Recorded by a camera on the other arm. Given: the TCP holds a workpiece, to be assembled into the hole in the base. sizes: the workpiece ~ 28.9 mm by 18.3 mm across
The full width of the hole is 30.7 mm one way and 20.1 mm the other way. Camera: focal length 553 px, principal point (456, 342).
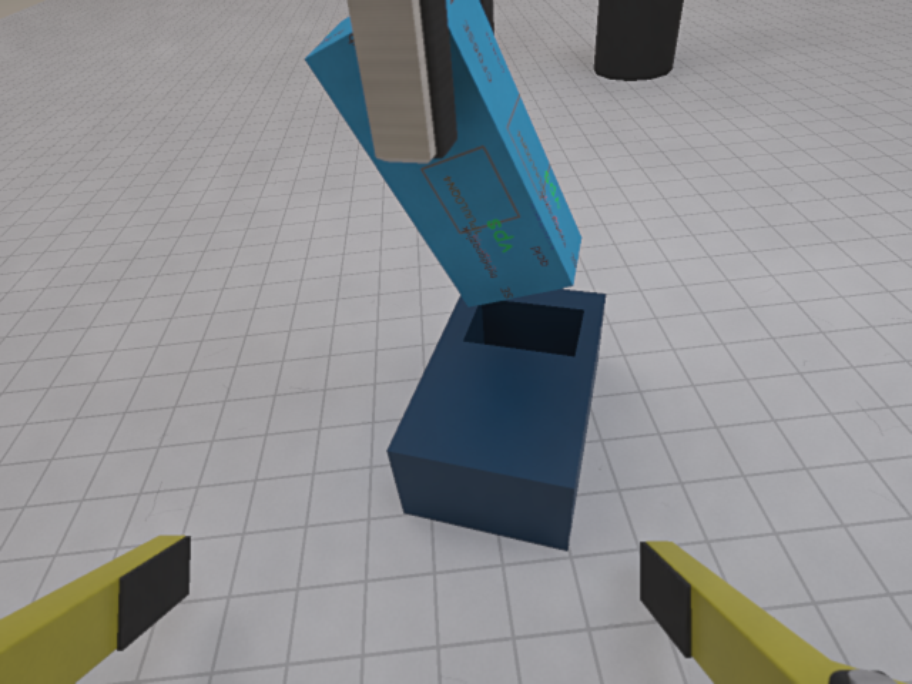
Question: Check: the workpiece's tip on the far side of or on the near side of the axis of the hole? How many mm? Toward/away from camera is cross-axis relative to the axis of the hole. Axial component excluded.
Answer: 0 mm

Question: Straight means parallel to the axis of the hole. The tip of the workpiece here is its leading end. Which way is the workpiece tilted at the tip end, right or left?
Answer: Right

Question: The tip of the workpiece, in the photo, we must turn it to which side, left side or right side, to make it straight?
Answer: left

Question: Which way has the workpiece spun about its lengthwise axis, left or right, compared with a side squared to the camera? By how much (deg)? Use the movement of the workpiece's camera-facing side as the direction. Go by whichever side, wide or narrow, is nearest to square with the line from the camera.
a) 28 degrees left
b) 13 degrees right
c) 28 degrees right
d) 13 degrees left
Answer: a

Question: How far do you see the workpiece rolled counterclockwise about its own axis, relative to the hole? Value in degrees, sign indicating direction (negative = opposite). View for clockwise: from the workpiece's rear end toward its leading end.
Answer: 0

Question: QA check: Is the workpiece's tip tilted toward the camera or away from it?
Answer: The tip is tilted 3° away from the camera.

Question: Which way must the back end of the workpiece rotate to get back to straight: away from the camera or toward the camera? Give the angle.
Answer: Away from the camera, 3°
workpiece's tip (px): (524, 272)
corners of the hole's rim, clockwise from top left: (481, 297), (584, 309), (575, 356), (462, 341)
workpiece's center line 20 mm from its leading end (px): (491, 211)
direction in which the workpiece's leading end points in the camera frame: [0.47, 0.65, 0.60]
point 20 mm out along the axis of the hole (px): (524, 266)
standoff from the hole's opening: 18 mm
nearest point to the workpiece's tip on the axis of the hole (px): (524, 272)
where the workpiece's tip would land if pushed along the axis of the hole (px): (524, 325)
